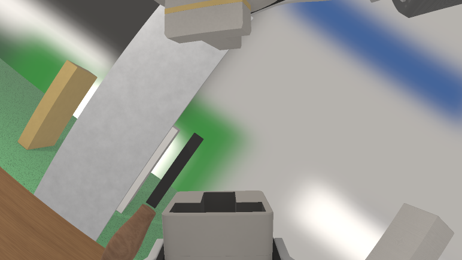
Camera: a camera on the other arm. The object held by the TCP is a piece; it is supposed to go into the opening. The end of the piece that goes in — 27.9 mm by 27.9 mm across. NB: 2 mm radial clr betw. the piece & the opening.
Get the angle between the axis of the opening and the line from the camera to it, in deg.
76°
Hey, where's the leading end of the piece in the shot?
(217, 41)
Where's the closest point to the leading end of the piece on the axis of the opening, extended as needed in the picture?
(216, 43)
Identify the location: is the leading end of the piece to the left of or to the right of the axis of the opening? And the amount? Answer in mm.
right, 0.5 mm
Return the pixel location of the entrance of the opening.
(218, 200)
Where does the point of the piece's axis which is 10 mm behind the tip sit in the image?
(217, 16)
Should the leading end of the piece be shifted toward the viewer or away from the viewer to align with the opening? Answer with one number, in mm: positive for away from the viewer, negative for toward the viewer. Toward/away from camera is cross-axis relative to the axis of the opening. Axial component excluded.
2.0
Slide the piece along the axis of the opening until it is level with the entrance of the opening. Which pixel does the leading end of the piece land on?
(219, 202)
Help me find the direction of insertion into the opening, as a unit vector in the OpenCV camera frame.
[0.01, 0.99, 0.11]
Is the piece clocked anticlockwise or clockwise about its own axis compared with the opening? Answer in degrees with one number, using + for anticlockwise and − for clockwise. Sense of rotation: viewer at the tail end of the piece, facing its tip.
-20
